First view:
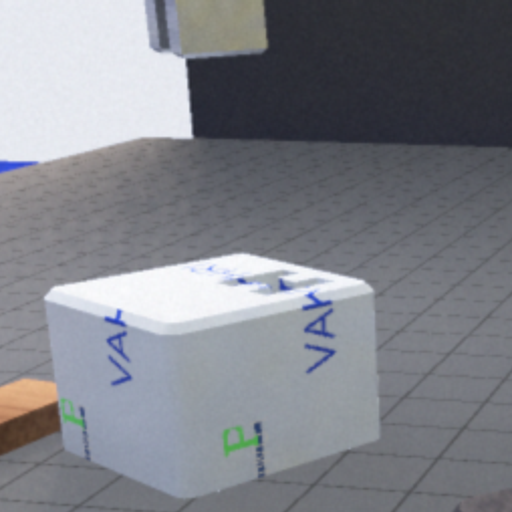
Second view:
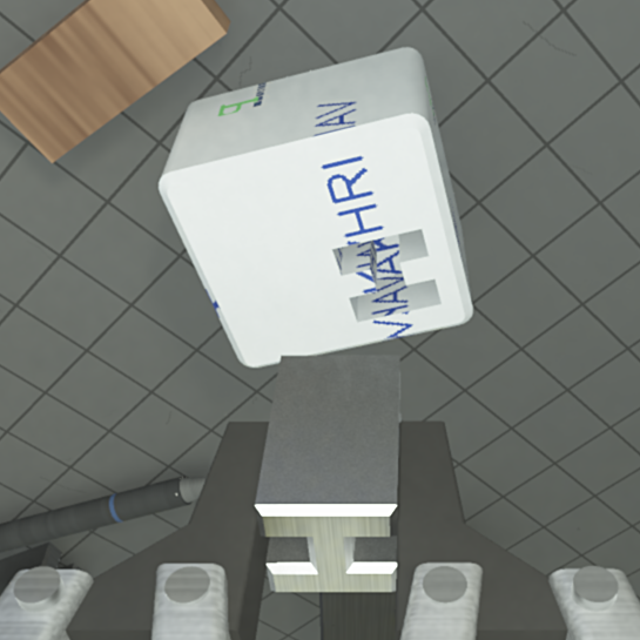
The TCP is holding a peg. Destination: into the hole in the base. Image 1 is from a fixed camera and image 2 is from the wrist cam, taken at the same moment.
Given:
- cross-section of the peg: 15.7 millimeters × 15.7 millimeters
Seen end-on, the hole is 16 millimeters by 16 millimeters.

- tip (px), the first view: (208, 52)
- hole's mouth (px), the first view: (274, 281)
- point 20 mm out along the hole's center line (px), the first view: (267, 173)
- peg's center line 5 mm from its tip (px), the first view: (205, 23)
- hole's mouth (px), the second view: (388, 277)
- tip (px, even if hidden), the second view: (344, 395)
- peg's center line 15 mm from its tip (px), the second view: (337, 474)
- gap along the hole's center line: 40.8 mm
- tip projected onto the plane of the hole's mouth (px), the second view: (350, 242)
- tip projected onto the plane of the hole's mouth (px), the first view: (227, 279)
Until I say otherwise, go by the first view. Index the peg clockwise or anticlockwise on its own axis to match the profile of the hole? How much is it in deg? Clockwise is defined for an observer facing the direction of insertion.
13° anticlockwise
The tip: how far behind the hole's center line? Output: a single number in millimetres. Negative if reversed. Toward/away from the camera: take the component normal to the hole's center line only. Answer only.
4.3
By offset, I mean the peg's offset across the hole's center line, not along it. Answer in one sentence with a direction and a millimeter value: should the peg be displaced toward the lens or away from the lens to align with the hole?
It should be displaced 4.3 mm toward the lens.
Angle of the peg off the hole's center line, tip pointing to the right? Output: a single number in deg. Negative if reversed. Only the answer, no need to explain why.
1
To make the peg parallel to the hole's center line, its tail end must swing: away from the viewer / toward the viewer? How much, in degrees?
2° away
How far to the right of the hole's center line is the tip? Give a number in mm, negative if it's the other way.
-8.6
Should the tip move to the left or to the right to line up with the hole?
right
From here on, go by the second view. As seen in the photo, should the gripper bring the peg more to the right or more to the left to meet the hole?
It should bring it more to the right.
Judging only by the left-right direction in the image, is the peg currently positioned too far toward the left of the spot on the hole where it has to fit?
Yes
